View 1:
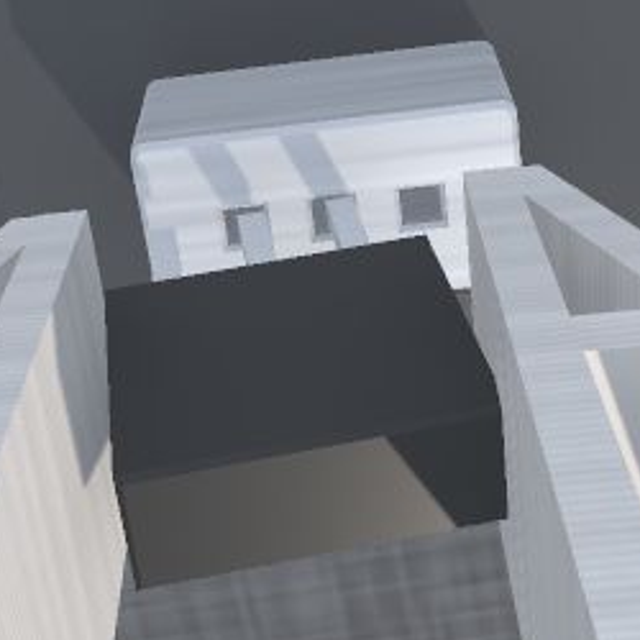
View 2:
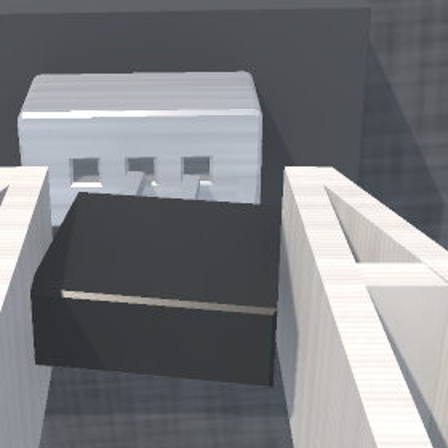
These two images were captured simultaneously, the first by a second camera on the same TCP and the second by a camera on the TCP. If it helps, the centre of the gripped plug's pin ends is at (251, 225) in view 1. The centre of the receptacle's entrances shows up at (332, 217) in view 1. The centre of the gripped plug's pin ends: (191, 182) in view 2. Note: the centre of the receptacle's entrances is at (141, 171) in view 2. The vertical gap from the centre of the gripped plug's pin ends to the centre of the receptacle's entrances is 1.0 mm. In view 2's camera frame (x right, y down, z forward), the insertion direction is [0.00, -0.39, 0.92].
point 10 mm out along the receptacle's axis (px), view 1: (338, 309)
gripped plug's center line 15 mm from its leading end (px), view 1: (290, 379)
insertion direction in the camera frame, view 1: [0.00, -0.39, 0.92]
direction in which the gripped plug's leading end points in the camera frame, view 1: [-0.15, -0.40, 0.90]
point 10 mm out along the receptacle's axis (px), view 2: (138, 228)
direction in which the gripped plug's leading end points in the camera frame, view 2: [0.14, -0.36, 0.92]
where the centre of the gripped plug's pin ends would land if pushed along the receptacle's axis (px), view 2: (191, 177)
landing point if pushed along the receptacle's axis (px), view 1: (252, 216)

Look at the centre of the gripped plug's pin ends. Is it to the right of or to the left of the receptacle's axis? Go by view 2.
right

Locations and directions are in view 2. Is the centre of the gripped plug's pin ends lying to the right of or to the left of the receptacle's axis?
right

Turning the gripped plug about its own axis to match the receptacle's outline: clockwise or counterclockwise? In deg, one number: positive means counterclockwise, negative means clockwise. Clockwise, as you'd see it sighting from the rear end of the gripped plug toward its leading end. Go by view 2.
+1

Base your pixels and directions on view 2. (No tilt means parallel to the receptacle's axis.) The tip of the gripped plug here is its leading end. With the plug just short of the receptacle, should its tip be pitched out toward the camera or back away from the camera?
Out toward the camera

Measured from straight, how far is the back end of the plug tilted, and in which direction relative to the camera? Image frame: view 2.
2°, toward the camera

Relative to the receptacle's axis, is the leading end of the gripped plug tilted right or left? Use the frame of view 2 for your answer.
right

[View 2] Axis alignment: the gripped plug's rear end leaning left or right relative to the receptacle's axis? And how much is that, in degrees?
8° left

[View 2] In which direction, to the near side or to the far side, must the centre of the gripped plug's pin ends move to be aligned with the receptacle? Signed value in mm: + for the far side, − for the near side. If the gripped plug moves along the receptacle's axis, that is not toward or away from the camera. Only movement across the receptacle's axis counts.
-1
